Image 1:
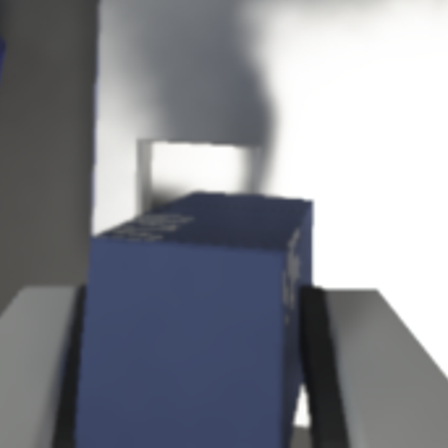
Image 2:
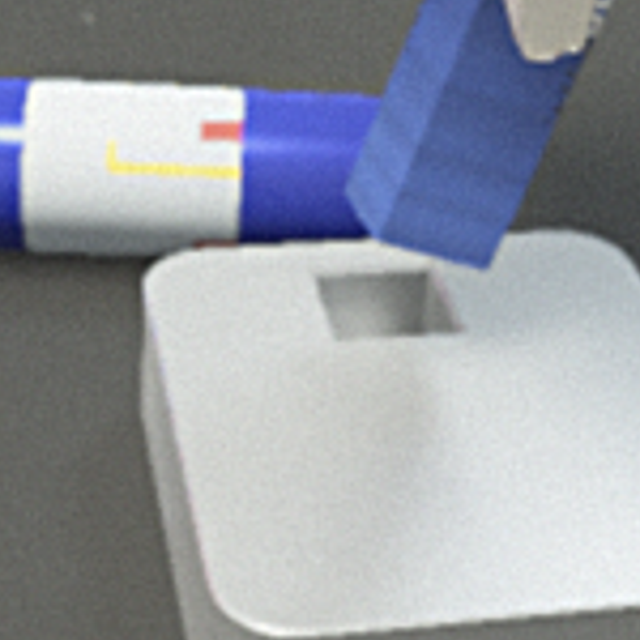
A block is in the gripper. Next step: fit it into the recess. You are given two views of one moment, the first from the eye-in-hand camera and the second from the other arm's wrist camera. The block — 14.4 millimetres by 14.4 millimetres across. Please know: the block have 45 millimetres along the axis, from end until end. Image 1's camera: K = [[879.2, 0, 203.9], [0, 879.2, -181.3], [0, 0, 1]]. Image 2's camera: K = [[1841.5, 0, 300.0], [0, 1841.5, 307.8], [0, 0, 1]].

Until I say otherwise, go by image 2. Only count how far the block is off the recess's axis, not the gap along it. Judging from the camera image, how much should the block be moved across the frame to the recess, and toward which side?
3 mm toward the left
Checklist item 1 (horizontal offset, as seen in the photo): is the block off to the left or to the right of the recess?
Right
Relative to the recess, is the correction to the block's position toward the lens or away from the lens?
Away from the lens
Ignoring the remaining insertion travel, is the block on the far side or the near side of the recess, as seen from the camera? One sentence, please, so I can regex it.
It is on the near side.
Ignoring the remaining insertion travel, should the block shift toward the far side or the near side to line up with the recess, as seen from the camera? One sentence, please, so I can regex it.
It should shift toward the far side.
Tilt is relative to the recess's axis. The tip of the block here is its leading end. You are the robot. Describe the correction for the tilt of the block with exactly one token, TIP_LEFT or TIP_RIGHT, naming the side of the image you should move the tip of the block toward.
TIP_RIGHT
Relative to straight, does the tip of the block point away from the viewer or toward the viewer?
toward
